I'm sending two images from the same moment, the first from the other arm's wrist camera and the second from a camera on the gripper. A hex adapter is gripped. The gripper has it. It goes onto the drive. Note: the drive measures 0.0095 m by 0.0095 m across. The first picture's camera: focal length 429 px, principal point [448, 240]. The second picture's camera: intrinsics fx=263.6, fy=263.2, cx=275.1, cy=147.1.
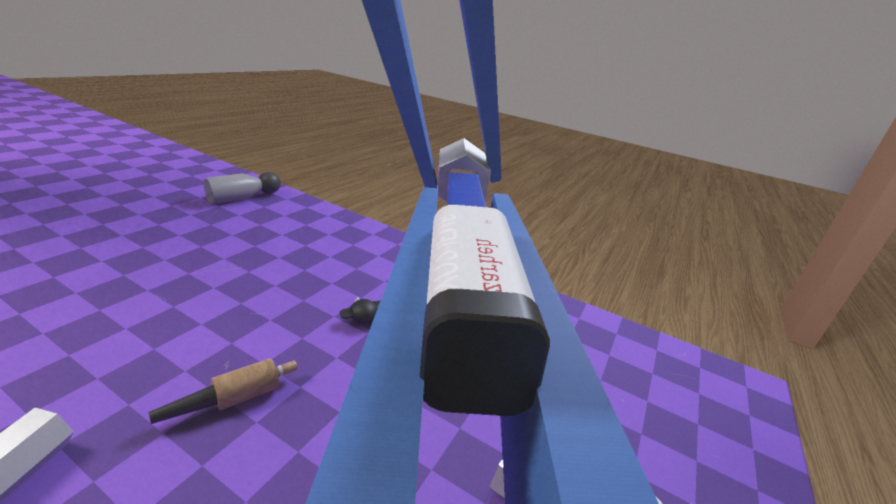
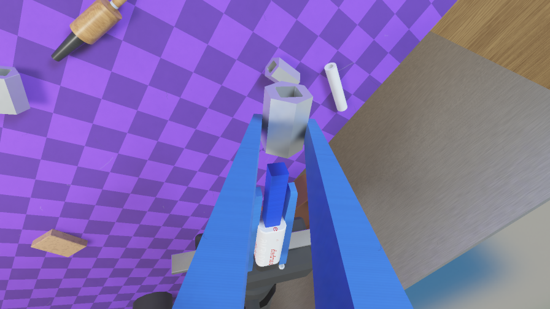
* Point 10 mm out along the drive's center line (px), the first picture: [461, 179]
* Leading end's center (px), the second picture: [281, 145]
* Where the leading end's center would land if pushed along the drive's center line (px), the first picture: [464, 195]
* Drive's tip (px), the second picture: [278, 168]
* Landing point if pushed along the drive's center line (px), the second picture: [278, 165]
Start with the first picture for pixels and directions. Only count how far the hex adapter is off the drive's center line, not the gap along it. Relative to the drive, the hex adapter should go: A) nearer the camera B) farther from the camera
A
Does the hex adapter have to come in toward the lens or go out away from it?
in
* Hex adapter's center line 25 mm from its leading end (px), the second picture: [287, 99]
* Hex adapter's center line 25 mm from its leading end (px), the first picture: [461, 166]
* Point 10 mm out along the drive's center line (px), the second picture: [280, 153]
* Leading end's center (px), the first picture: [463, 183]
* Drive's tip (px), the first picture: [462, 187]
